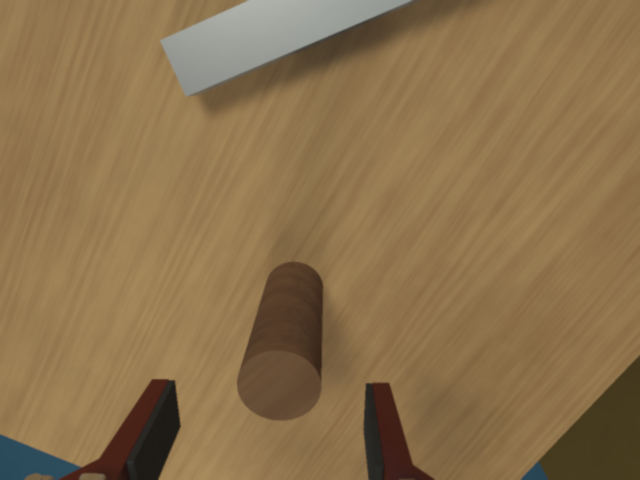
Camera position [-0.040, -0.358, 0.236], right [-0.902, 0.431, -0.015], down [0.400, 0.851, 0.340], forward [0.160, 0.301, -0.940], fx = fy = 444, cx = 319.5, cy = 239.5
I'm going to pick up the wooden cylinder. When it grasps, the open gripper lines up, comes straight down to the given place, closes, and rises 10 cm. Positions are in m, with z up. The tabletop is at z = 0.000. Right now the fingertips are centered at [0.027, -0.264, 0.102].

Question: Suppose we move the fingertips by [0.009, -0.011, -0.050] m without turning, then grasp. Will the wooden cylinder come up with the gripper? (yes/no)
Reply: yes
